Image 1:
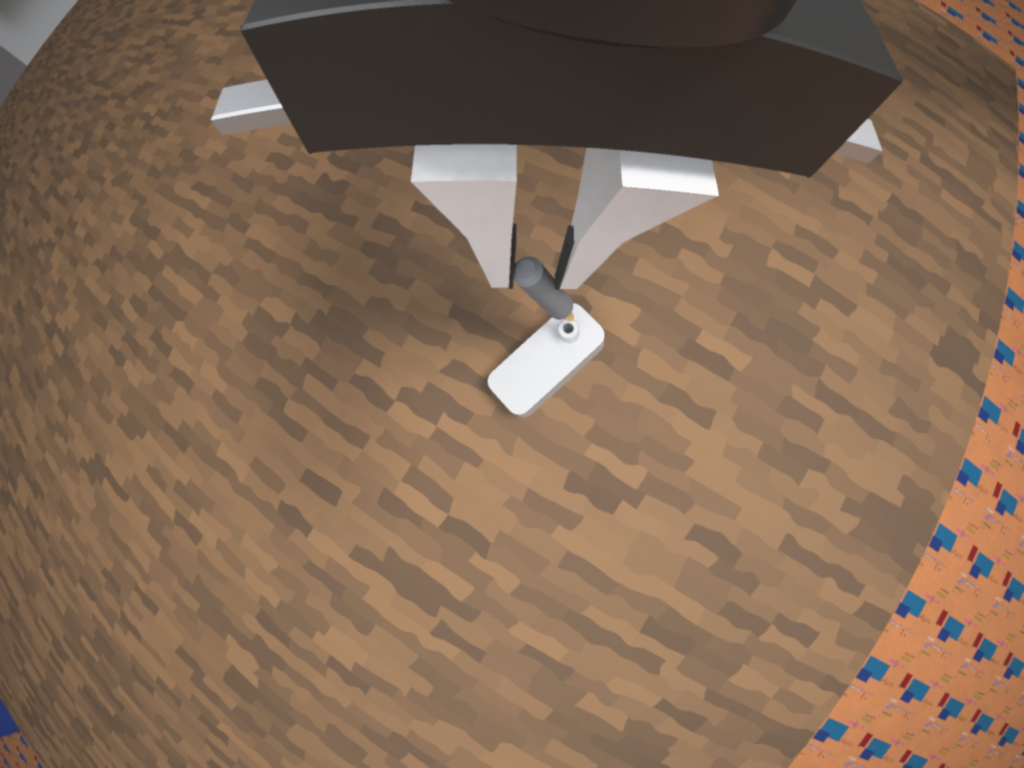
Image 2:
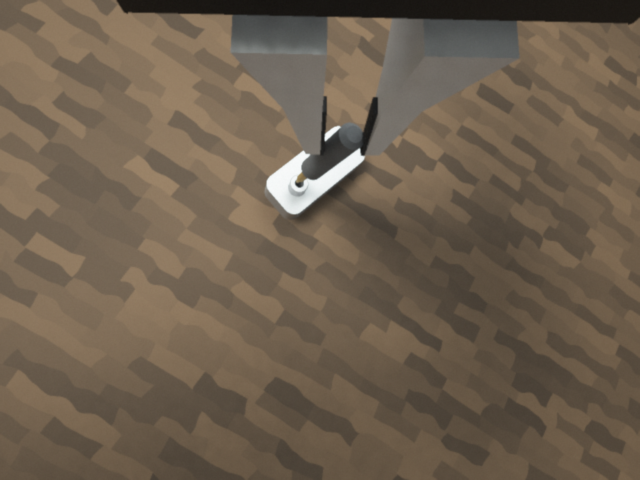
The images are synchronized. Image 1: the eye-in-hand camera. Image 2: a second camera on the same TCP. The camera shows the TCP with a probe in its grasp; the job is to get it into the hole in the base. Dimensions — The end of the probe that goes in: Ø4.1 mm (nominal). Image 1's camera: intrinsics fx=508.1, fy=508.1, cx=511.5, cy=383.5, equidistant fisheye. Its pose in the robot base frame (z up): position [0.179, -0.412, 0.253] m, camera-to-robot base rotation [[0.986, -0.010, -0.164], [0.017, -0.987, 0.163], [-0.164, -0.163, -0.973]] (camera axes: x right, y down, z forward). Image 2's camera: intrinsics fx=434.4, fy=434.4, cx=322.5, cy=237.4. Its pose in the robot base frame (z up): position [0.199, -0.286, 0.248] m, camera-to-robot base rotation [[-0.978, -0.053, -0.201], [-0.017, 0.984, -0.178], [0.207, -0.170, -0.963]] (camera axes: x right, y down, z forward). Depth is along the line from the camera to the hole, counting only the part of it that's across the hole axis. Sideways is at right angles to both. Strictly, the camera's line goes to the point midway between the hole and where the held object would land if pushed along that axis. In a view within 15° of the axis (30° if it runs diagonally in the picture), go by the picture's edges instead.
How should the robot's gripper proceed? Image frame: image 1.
Swing the probe's upper end 11 degrees to the right, pivoting on its tip. Shift the probe 3 mm to the left and 1 mm nearer to the camera. Then slide it straight in.
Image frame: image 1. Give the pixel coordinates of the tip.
(573, 320)
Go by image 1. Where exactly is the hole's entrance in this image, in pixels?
(568, 328)
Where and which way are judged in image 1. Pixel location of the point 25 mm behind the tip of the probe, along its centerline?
(556, 303)
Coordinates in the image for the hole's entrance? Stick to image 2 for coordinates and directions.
(299, 183)
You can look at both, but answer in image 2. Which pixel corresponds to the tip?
(296, 181)
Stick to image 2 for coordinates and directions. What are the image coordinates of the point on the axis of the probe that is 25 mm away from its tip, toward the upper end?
(316, 165)
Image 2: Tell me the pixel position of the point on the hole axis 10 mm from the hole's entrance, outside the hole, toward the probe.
(302, 177)
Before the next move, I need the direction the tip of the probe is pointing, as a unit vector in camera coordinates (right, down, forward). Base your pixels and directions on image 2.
[-0.40, 0.16, 0.90]
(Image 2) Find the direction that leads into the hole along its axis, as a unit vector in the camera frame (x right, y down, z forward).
[-0.21, 0.17, 0.96]
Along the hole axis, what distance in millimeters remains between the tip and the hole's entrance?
7 mm
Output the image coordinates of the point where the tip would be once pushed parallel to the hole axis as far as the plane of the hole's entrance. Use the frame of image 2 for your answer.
(294, 185)
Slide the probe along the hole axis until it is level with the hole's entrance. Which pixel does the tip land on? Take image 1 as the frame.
(573, 325)
